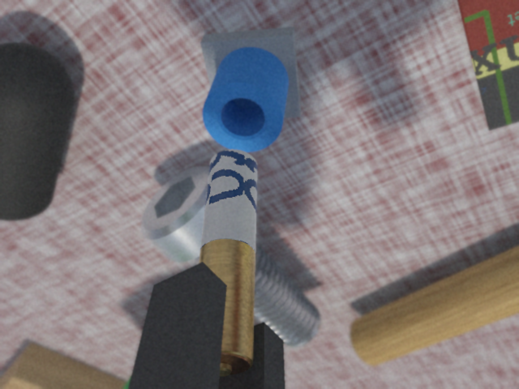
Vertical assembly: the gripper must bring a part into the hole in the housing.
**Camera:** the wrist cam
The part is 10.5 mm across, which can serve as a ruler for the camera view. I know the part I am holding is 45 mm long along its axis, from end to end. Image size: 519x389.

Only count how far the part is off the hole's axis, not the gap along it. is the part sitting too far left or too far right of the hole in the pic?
too far right
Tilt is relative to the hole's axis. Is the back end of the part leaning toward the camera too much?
No
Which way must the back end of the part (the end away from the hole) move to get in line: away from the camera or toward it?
Toward it
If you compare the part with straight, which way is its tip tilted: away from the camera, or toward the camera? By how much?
Toward the camera, 7 degrees
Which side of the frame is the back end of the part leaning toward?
Right
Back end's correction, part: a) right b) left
b
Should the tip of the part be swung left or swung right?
It should be swung right.
